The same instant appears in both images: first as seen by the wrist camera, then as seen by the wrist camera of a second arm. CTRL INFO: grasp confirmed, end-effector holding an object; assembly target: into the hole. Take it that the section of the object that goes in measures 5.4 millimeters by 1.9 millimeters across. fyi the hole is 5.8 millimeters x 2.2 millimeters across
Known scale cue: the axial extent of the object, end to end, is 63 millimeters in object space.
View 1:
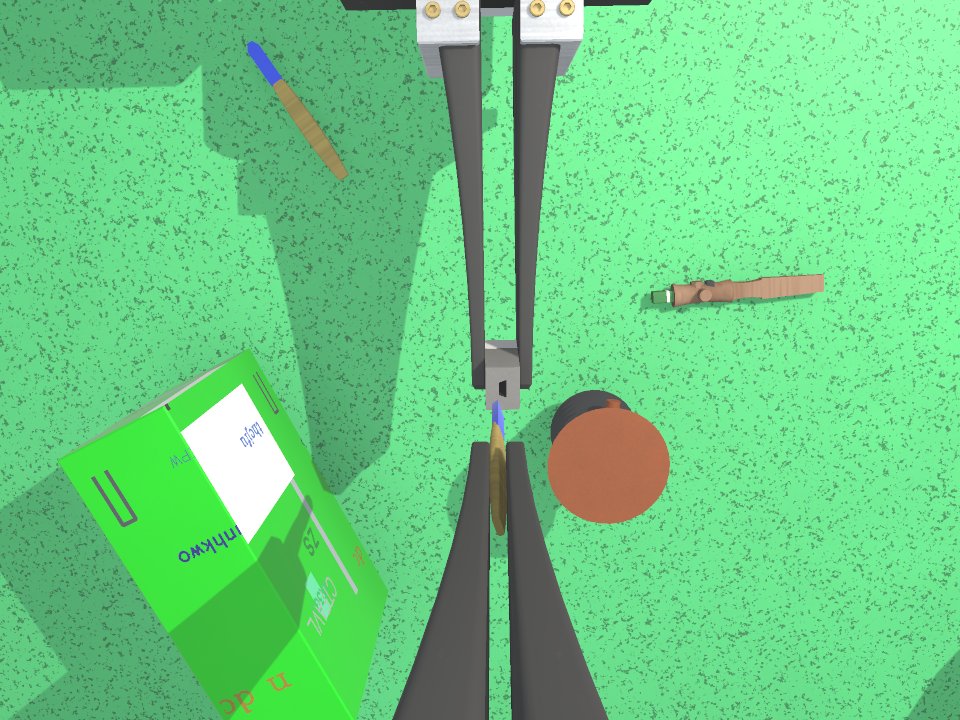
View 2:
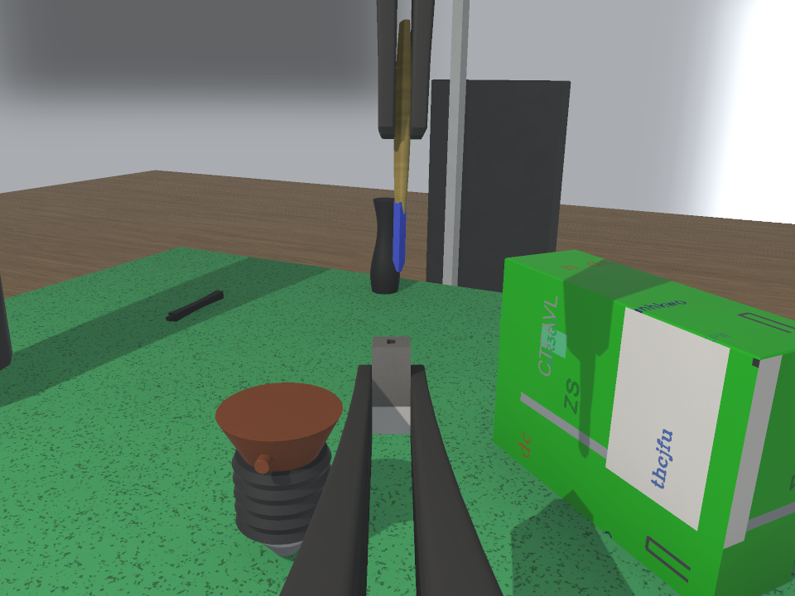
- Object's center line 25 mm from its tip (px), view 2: (401, 175)
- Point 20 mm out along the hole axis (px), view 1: (504, 417)
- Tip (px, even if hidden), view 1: (497, 405)
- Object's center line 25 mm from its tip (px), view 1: (497, 445)
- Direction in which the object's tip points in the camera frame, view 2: [-0.02, 0.98, 0.17]
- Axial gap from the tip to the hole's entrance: 19.7 mm
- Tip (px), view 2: (398, 271)
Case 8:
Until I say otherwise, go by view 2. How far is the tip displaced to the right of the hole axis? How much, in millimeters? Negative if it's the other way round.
+2.1
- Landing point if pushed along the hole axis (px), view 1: (495, 377)
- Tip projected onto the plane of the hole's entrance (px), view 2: (398, 344)
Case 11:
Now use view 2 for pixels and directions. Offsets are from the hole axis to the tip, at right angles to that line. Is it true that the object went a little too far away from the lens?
No
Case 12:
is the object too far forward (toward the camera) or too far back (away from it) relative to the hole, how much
too far forward, 3.6 mm
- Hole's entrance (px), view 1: (502, 388)
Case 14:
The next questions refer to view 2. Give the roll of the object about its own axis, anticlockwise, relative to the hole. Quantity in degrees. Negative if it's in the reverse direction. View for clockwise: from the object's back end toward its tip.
+17.7
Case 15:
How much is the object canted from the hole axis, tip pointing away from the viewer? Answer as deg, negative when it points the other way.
+1.5
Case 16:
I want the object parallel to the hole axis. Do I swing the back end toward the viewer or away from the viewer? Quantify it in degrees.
1.5° away
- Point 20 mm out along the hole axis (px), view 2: (391, 269)
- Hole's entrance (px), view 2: (391, 341)
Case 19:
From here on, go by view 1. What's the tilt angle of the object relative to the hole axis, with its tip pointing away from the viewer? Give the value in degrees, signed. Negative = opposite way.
+1.5
